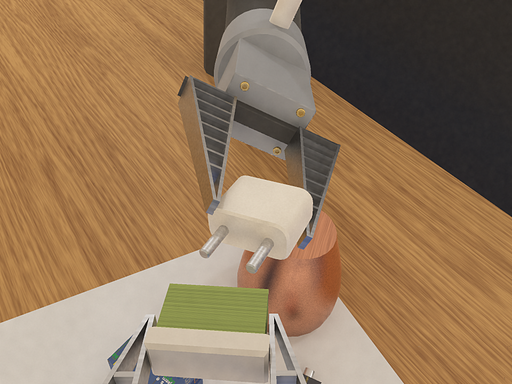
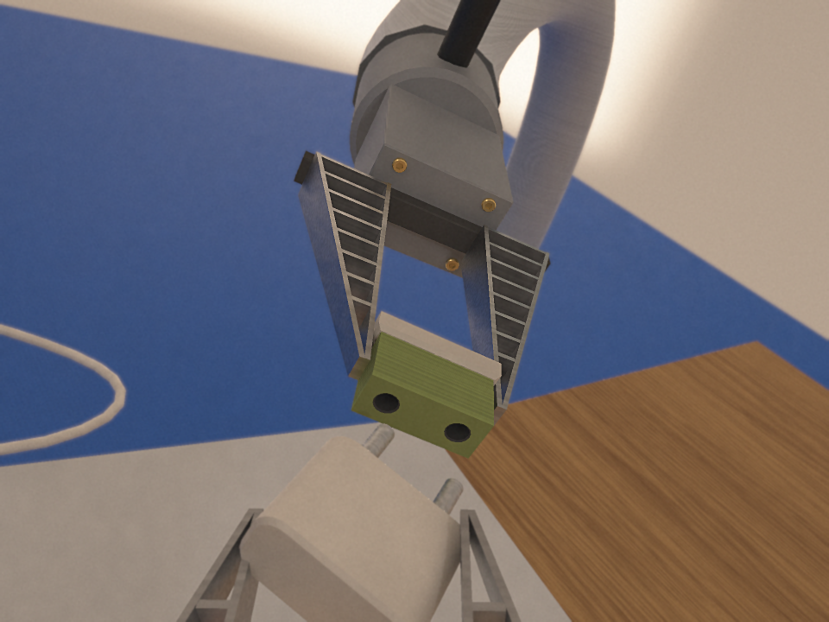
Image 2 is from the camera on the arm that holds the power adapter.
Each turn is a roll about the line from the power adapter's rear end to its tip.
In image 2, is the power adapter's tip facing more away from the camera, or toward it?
Away
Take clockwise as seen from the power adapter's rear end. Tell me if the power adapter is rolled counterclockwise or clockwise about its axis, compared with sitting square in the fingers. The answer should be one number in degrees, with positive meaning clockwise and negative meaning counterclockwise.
31
